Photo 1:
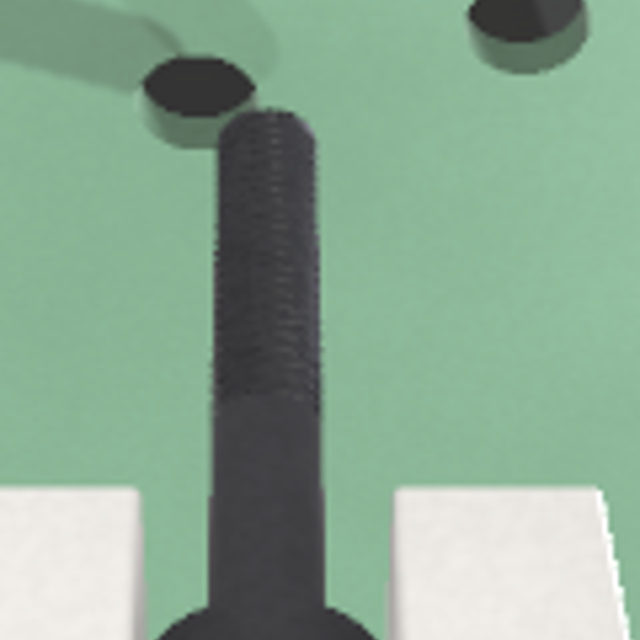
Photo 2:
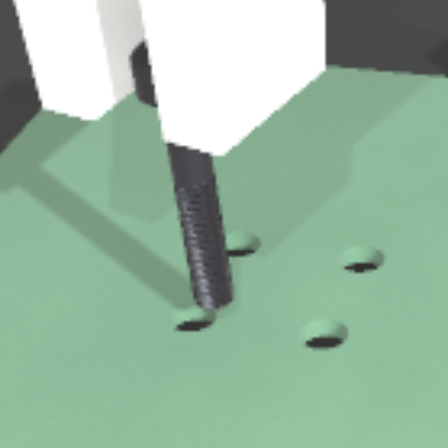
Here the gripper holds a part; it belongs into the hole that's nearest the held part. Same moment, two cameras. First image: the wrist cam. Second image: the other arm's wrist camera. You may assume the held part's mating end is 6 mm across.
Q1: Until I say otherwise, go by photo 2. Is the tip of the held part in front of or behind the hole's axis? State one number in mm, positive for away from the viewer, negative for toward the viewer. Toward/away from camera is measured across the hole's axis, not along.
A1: -2.2

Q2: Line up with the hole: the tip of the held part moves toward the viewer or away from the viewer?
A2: Away

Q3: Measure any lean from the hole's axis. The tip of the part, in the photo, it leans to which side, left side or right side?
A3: right

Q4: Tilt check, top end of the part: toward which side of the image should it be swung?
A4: Right

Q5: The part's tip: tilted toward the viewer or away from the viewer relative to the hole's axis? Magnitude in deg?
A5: Away, 3°

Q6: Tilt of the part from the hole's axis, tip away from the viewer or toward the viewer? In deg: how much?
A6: Away, 3°

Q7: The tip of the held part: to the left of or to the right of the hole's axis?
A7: Right

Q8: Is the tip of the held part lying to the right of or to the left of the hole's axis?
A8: Right

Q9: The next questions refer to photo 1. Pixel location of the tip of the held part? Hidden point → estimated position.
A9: (266, 141)

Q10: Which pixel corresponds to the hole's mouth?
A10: (197, 103)

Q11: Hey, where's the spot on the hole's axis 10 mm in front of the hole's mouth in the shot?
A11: (193, 215)

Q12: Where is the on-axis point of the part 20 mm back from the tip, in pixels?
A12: (266, 411)

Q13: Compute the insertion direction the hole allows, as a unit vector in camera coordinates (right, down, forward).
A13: [0.00, -0.57, 0.82]

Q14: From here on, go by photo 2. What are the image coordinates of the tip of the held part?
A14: (214, 298)

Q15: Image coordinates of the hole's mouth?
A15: (192, 317)

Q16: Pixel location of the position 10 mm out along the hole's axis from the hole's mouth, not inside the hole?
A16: (185, 260)

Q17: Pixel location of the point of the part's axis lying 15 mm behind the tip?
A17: (200, 213)

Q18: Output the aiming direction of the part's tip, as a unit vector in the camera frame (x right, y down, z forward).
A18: [0.07, 0.69, 0.72]

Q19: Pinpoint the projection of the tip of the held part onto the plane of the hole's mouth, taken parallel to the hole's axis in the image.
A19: (217, 322)

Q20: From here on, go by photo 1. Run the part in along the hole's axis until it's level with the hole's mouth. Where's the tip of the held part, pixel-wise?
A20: (266, 95)

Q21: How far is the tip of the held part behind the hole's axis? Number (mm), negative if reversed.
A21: -0.7
